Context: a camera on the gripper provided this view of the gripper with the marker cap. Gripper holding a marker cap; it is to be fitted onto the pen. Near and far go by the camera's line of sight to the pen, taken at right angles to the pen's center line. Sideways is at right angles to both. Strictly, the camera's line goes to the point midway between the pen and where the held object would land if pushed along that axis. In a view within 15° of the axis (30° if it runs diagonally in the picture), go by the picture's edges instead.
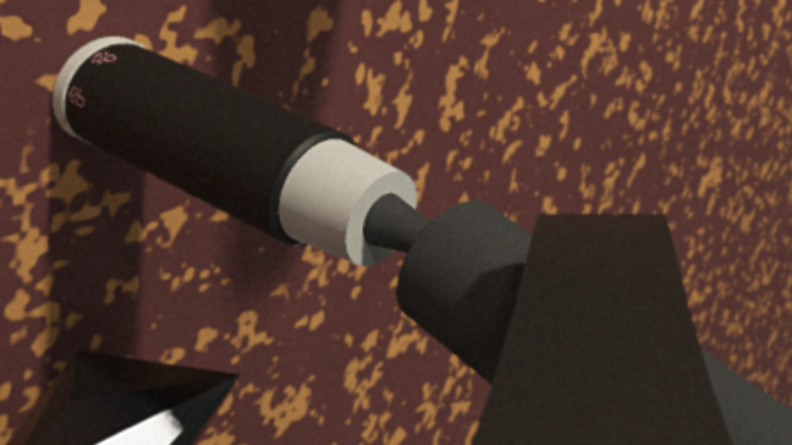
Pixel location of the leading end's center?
x=447, y=258
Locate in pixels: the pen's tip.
x=426, y=239
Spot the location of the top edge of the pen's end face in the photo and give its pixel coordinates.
x=434, y=224
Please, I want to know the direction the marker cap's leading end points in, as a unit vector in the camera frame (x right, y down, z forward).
[-0.75, -0.39, 0.54]
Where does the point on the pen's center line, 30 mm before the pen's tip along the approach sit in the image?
x=630, y=335
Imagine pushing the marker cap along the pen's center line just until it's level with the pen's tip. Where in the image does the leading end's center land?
x=428, y=249
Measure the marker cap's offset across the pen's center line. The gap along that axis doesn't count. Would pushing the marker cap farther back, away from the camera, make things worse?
Yes
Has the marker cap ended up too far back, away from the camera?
Yes
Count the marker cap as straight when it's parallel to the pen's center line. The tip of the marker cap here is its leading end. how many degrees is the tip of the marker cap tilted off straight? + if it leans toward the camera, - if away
-3°
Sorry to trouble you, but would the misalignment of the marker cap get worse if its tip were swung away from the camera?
Yes
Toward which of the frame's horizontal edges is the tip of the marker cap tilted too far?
Toward the top edge
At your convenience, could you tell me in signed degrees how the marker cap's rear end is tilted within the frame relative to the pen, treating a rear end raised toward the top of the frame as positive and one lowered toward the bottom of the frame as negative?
-9°
